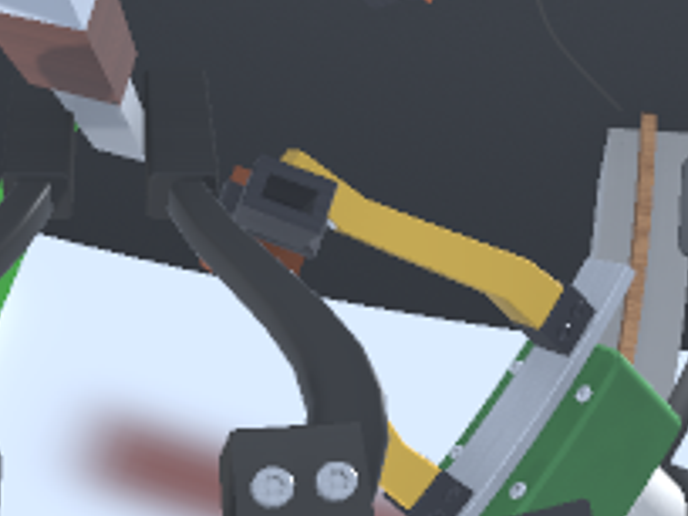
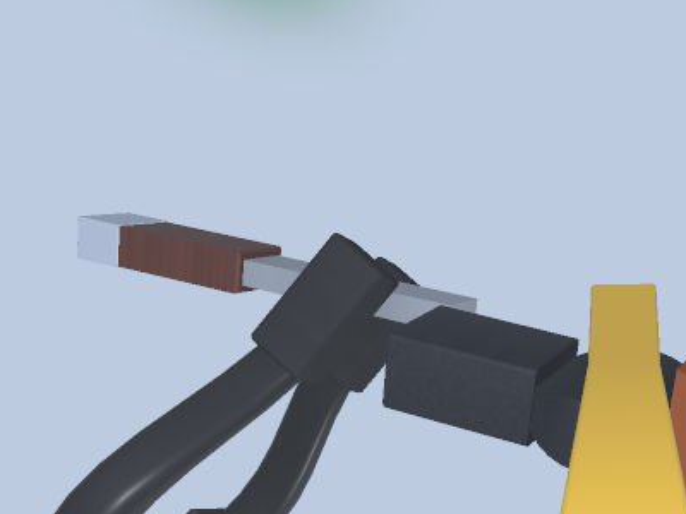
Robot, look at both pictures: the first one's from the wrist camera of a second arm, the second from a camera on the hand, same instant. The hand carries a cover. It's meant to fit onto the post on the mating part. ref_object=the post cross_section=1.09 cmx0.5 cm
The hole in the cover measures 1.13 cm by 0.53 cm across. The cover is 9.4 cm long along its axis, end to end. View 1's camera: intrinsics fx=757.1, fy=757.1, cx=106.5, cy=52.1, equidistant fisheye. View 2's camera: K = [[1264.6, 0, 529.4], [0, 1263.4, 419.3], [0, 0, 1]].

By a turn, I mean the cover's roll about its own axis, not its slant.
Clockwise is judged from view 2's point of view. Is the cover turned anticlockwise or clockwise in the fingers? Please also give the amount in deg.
clockwise, 16.9°
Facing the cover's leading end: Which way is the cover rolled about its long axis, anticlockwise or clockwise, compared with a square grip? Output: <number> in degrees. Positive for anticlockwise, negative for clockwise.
+16.9
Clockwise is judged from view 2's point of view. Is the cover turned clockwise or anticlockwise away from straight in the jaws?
clockwise
